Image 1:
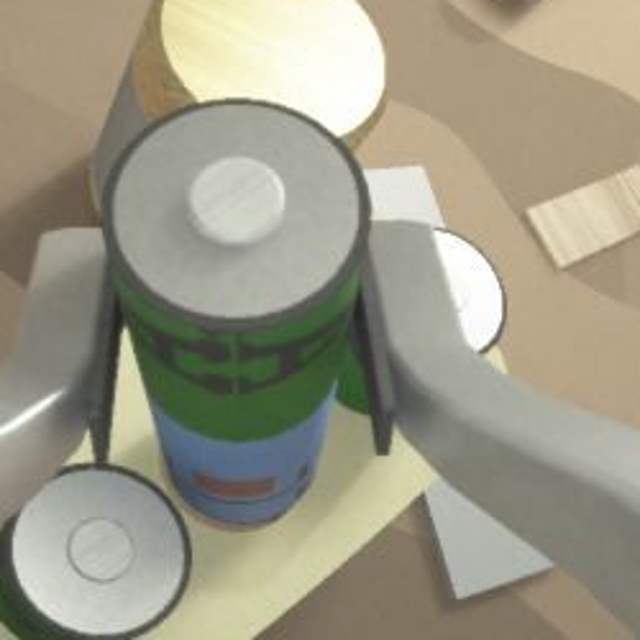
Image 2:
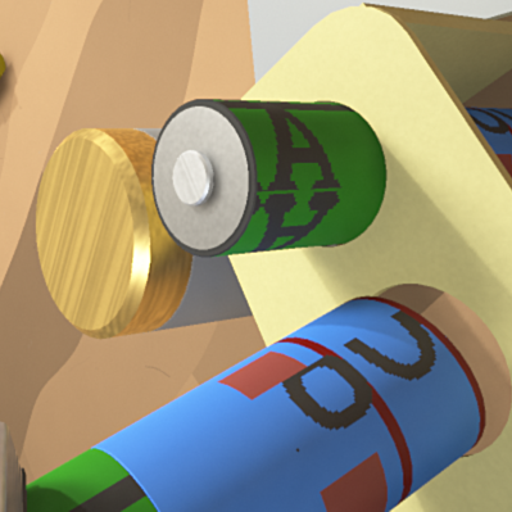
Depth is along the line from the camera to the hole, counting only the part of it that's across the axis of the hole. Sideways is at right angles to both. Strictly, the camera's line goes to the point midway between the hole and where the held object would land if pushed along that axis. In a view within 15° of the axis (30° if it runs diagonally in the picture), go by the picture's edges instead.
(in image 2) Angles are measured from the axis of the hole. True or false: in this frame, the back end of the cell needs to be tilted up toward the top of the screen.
True
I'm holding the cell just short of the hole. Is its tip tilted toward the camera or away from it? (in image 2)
Toward the camera.
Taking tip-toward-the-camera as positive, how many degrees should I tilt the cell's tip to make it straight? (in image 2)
-11 degrees
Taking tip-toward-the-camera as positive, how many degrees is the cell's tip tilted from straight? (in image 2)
11 degrees
